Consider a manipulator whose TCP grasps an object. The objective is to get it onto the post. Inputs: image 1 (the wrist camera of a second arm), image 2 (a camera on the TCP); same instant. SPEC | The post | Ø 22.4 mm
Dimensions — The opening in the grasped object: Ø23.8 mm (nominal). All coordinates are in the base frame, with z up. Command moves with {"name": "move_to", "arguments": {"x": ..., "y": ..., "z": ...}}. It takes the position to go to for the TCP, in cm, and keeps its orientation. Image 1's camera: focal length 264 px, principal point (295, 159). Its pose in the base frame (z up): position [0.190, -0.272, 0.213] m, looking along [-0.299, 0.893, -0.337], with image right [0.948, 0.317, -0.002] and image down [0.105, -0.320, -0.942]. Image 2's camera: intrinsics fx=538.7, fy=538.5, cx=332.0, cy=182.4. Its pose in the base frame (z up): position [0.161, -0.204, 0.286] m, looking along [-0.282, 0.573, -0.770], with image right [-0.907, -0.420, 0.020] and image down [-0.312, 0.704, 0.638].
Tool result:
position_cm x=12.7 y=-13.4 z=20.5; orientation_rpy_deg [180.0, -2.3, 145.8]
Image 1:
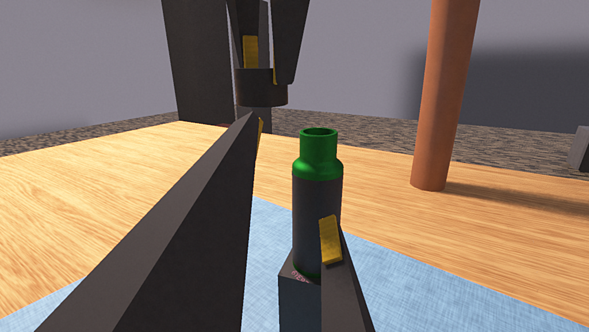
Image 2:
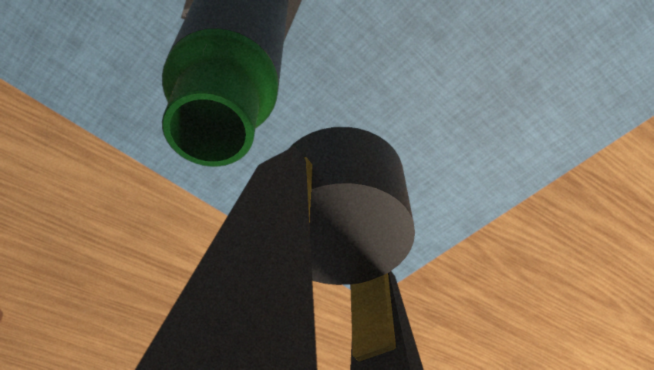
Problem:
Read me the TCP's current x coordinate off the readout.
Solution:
12.7
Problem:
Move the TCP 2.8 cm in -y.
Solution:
{"name": "move_to", "arguments": {"x": 12.7, "y": -16.2, "z": 20.5}}
